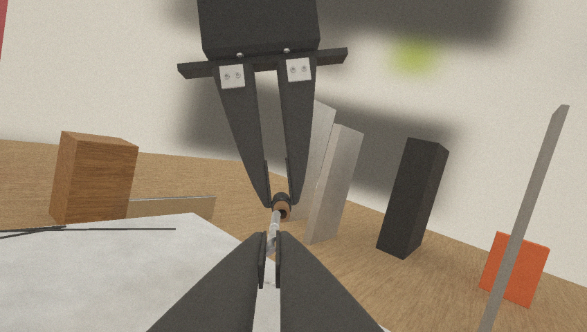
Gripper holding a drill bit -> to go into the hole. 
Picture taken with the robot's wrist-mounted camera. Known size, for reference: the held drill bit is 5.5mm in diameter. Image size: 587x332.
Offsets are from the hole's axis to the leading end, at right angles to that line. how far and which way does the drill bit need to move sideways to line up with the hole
3 mm right
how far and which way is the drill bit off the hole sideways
3 mm left
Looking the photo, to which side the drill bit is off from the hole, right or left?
Left
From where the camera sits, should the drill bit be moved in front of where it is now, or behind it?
behind
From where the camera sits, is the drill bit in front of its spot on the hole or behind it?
in front
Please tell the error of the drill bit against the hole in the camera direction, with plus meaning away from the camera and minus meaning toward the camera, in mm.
-1 mm
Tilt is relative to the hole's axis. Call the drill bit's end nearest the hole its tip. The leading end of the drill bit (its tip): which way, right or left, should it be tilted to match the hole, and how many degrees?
Left, 2°
